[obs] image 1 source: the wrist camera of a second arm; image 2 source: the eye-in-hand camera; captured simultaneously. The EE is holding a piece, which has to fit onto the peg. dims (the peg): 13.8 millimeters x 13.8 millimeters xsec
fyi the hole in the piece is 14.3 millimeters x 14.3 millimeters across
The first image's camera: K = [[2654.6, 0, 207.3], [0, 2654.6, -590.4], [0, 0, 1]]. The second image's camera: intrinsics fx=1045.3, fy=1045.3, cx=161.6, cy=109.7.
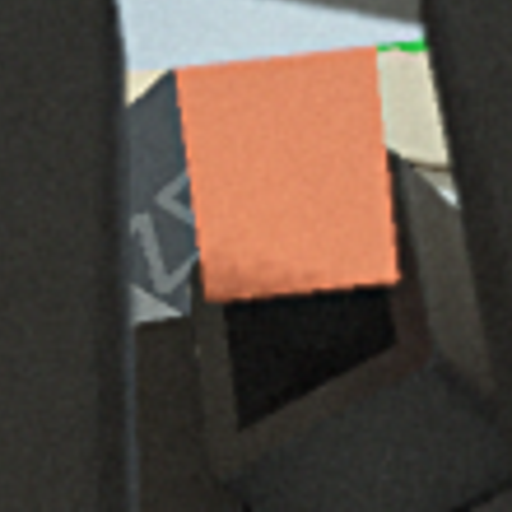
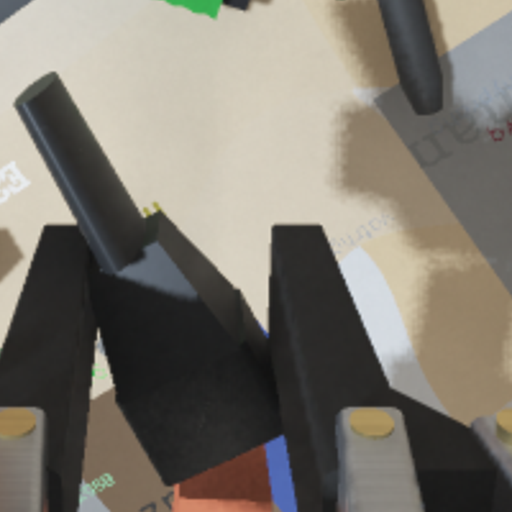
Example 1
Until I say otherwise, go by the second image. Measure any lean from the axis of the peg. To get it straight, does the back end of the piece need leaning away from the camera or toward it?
Toward the camera

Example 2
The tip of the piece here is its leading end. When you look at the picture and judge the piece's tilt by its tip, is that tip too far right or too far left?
The tip is too far right.
